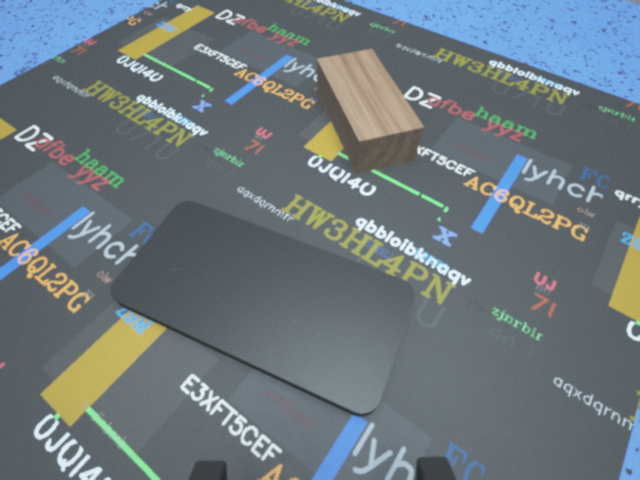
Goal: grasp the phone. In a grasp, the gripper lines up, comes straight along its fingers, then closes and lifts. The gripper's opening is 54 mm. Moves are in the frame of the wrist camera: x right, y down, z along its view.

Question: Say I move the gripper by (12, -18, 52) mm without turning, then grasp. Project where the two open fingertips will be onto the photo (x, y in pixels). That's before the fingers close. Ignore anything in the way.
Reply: (285, 355) and (414, 353)

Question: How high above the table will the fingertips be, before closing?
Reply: 12 mm

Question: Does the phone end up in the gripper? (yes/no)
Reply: no

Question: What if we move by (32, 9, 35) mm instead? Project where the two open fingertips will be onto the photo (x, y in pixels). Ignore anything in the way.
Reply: (333, 441) and (476, 438)

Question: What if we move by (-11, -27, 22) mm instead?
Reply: (210, 356) and (367, 353)
